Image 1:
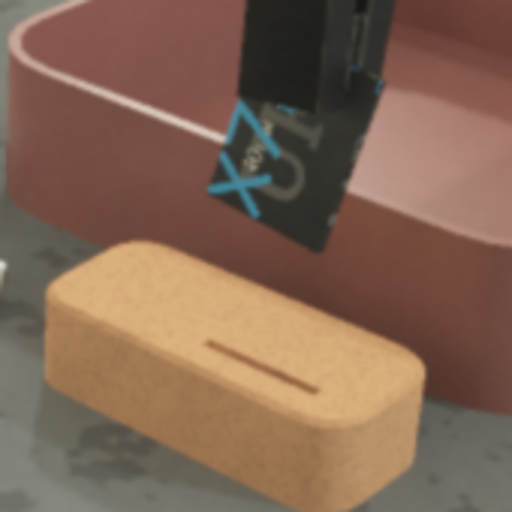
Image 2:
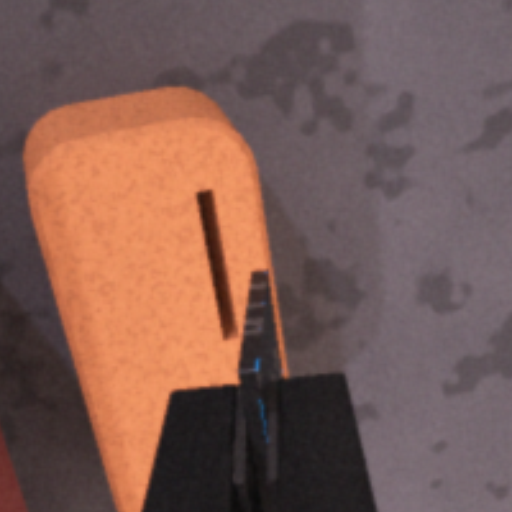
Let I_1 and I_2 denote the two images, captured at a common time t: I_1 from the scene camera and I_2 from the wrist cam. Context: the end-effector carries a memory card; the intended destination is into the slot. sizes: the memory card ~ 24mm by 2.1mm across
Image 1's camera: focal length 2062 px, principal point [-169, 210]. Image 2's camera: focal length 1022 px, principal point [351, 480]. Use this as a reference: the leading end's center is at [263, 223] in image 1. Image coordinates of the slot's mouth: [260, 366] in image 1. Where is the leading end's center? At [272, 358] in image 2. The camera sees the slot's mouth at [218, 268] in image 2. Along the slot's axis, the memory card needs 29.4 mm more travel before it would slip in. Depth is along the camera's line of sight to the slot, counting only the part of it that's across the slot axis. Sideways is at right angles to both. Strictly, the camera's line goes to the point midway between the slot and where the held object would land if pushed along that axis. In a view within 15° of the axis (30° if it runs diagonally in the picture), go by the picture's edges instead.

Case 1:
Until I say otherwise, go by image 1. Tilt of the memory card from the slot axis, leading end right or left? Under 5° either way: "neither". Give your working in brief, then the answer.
Leading end at [263, 223]
20 mm back along its center line: [301, 117]
If it were straight, that would be at [272, 118]
The difference has a component of 28.2 px right
At about 6.06 px/mm, that's 28.2 / 6.06 = 4.7 mm
Its tail end leans asin(4.7 / 20) = 14° that way, so its leading end points left
So: left
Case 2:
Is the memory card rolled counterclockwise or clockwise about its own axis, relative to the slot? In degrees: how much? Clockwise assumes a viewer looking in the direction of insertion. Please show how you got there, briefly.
Across its leading end, its midline runs from [209, 193] to [319, 254]
Matched to the slot, that would run from [209, 193] to [320, 254]
So it's rolled about 1° clockwise
So: 1° clockwise
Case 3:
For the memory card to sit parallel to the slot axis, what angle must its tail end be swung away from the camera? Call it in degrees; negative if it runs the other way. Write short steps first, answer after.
If it were straight, the memory card would be seen about 62° from end-on
It's seen about 71° from end-on
Its tail end leans 71 - 62 = 9° farther from the camera, so its leading end points closer to the camera
So: -9
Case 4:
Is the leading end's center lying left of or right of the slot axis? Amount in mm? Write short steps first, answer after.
Leading end at [263, 223], slot at [260, 366]
Gap along the axis ≈ 29.4 mm
Pushed straight in, it lands at [251, 367]
Its miss has a component of 9.1 px left
Scale that way ≈ 5.69 px/mm
Offset = 9.1 / 5.69 = 1.6 mm
So: 1.6 mm left
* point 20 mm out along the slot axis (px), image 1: [269, 269]
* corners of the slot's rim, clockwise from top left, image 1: [200, 344], [209, 338], [322, 389], [313, 395]
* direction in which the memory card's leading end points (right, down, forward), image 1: [-0.24, 0.89, 0.38]
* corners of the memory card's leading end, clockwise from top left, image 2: [251, 270], [268, 268], [292, 438], [277, 440]
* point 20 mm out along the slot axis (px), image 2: [246, 323]
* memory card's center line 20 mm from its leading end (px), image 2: [268, 425]
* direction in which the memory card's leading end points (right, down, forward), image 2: [-0.04, -0.49, 0.87]
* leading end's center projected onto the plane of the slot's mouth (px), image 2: [228, 272]
